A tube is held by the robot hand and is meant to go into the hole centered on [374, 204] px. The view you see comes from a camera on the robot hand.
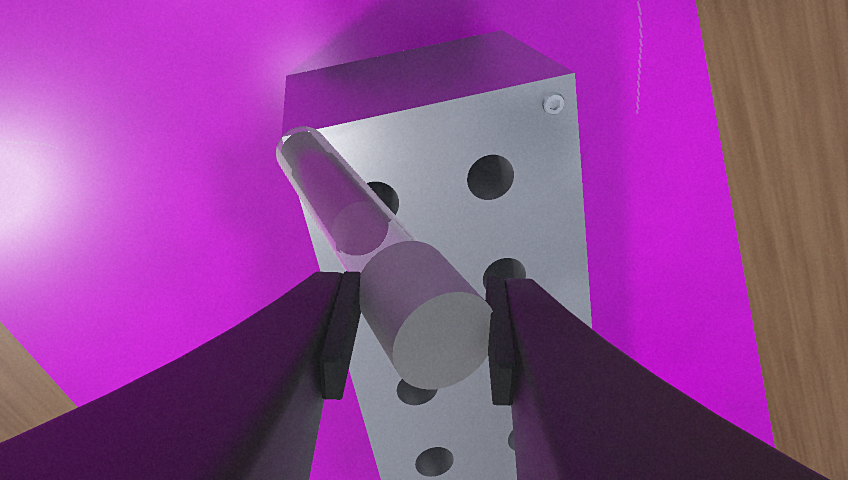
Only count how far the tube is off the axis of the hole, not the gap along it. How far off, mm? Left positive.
13.2 mm
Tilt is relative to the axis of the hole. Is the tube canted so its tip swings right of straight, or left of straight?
Left
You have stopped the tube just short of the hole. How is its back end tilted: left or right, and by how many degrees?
Right, 13°
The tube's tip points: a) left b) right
a
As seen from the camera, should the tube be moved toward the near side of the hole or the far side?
far
